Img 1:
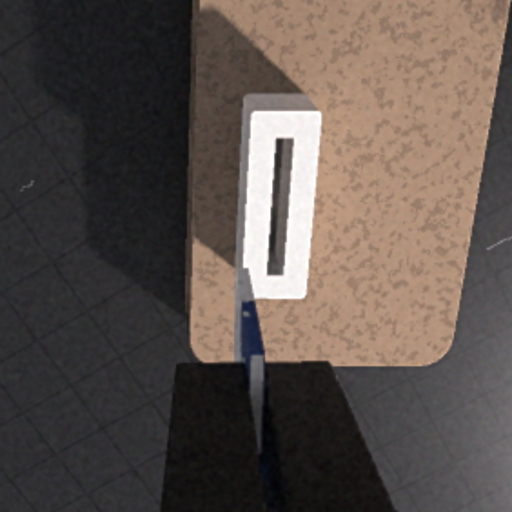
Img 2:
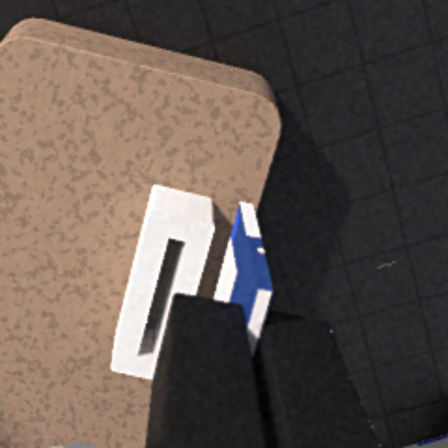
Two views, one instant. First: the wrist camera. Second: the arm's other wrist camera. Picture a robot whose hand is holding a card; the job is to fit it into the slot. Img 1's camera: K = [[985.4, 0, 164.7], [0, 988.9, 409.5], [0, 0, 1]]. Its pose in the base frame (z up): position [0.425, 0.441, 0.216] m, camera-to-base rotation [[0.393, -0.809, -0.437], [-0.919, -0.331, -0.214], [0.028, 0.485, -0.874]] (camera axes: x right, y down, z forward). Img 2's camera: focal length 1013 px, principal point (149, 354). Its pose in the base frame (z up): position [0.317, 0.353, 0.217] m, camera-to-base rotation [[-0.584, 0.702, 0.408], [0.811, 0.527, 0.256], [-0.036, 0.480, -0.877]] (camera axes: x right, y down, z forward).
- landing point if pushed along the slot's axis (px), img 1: (231, 295)
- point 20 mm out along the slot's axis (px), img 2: (157, 352)
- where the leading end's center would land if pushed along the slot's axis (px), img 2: (224, 230)
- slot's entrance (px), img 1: (279, 209)
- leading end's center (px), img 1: (240, 334)
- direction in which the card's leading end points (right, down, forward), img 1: [0.00, -0.49, 0.87]
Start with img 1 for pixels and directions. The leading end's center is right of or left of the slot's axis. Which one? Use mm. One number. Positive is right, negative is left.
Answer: -12.8
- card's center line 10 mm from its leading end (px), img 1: (244, 361)
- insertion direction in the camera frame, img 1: [-0.03, -0.49, 0.87]
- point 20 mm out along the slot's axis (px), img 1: (296, 248)
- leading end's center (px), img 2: (227, 270)
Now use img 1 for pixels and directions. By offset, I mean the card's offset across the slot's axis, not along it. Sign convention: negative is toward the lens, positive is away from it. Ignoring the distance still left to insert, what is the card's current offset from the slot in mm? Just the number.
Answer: 12.8
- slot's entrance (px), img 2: (160, 300)
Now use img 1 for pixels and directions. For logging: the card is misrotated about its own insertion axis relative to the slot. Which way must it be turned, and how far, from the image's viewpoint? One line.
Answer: clockwise 1.6 degrees
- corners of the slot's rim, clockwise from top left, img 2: (168, 237), (185, 241), (153, 359), (137, 356)
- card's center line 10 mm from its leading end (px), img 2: (231, 297)
